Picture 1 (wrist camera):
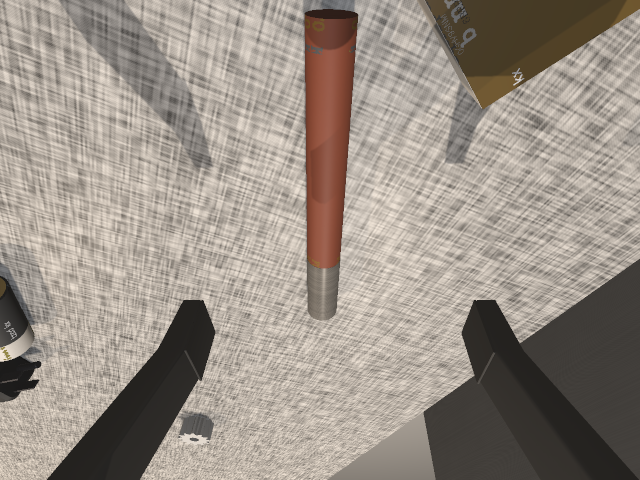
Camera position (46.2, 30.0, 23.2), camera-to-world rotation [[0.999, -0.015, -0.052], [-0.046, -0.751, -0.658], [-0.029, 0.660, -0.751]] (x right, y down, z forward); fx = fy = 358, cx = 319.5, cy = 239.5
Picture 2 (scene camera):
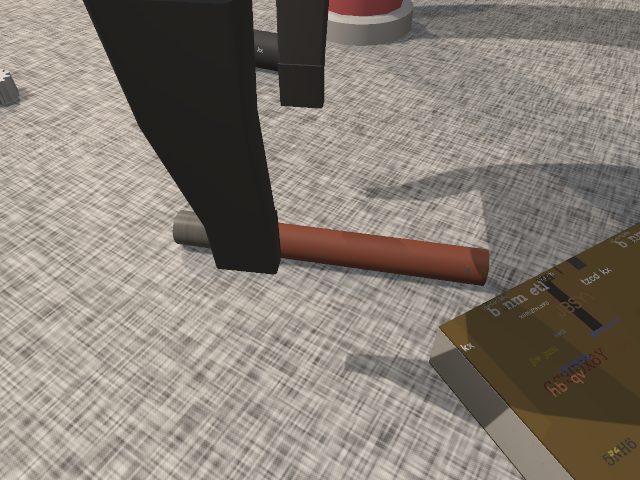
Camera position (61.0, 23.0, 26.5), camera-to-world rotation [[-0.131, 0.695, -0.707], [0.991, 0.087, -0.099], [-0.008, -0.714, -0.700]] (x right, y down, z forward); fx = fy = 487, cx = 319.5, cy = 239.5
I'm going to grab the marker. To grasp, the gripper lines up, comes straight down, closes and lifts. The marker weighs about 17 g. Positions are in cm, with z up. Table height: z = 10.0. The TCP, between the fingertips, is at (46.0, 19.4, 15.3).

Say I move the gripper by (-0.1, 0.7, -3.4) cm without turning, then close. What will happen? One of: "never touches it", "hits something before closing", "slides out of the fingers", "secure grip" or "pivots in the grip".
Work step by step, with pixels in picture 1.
Open fingertips: (224, 242) and (445, 241)
Their height above the table: 2.0 cm
Way in: clear.
Between the pads: nothing. They close 0.3 cm short of it.
Answer: never touches it

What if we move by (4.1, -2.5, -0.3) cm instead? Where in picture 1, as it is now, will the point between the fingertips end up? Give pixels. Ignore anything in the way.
(437, 347)

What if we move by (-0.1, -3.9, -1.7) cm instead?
(336, 337)

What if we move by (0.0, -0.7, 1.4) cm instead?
(337, 361)

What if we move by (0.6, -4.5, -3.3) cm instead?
(348, 318)

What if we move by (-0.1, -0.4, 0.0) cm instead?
(333, 322)

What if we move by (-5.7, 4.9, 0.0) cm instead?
(131, 210)
